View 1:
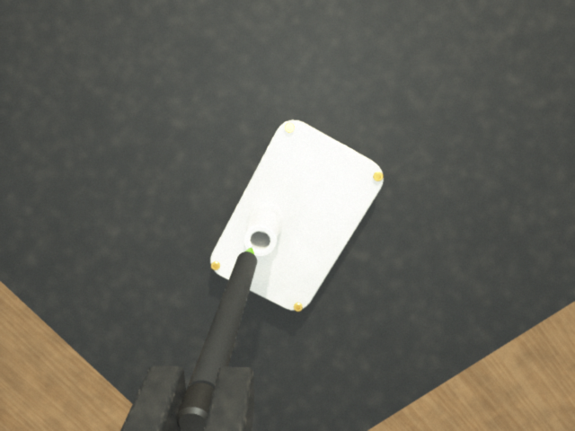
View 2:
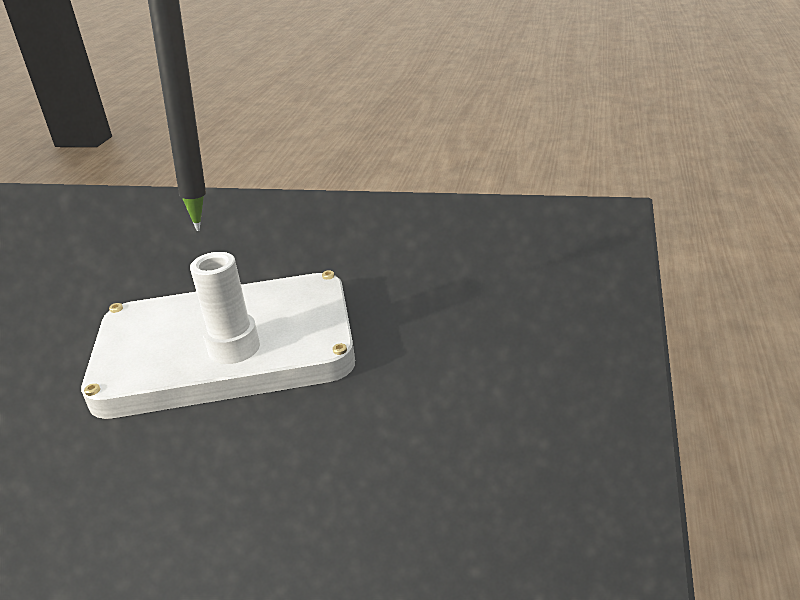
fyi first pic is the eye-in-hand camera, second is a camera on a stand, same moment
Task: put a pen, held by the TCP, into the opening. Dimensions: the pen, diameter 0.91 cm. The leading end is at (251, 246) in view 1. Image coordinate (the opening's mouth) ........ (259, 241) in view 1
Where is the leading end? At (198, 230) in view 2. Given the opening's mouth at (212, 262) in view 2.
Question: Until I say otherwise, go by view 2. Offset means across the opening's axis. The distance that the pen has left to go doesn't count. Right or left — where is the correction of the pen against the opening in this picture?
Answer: Right
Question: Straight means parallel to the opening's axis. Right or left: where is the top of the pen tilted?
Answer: right
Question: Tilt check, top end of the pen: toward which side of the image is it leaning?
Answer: Right
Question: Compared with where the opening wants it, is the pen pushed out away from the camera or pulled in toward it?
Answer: Pulled in
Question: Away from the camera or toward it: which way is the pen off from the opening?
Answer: toward
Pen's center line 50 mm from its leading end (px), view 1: (231, 306)
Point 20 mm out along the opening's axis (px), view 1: (255, 256)
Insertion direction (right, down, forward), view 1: [0.02, -0.28, 0.96]
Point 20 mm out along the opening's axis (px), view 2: (199, 214)
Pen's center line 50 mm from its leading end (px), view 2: (177, 91)
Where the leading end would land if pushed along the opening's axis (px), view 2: (207, 267)
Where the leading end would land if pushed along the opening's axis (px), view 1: (255, 235)
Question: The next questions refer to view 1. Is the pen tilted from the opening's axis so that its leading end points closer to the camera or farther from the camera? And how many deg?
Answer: Closer, 5.4°
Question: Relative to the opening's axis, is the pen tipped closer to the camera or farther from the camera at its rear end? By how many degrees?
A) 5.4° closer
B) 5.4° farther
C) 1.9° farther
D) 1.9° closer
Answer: B
